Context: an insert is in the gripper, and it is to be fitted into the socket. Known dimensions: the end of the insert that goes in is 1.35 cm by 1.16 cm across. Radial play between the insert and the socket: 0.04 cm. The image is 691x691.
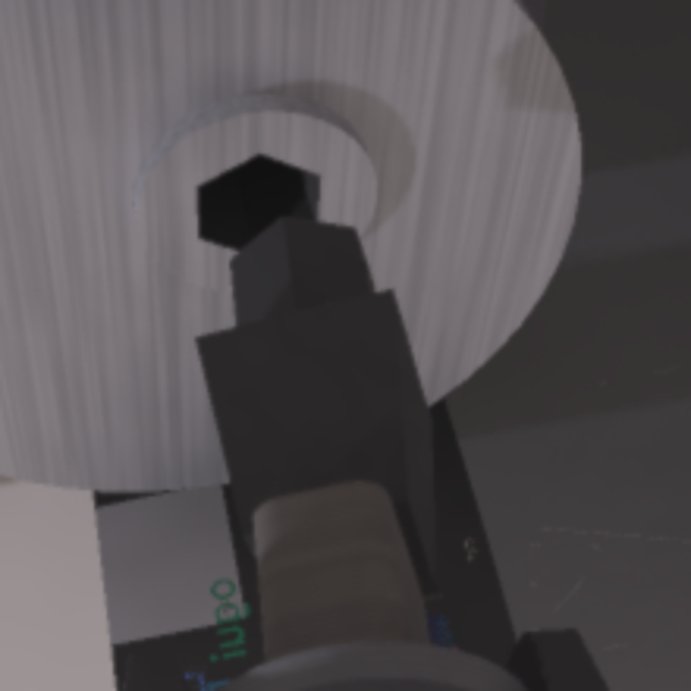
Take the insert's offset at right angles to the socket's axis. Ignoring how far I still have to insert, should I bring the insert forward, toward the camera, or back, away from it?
I should bring it back.

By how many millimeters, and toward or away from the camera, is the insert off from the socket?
5.8 mm toward the camera.

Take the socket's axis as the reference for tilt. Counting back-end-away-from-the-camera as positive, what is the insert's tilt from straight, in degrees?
-2 degrees

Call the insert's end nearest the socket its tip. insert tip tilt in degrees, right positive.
5

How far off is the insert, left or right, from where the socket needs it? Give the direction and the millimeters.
2.5 mm right

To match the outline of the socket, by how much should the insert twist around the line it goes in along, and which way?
Clockwise, 17°.

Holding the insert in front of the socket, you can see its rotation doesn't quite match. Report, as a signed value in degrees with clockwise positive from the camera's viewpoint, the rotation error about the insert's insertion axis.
-17 degrees

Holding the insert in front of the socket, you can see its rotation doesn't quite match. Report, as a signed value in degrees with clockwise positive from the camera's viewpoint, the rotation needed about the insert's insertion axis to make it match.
+17 degrees
